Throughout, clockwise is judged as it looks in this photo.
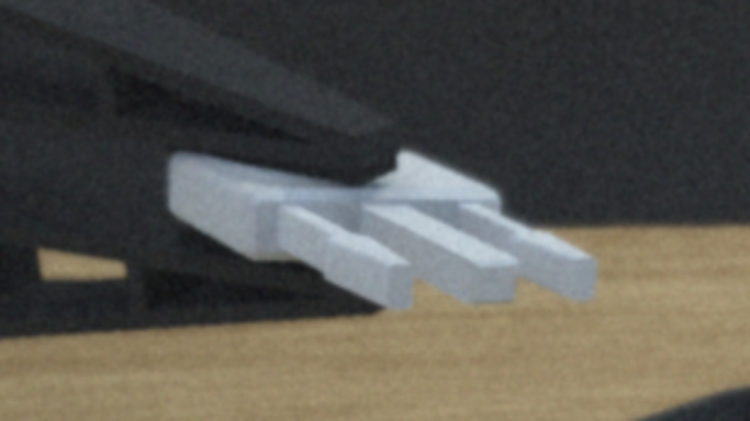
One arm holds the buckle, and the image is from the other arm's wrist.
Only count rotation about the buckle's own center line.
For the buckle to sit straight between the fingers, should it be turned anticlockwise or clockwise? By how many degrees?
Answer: 9° anticlockwise
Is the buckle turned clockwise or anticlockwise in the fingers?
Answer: Clockwise
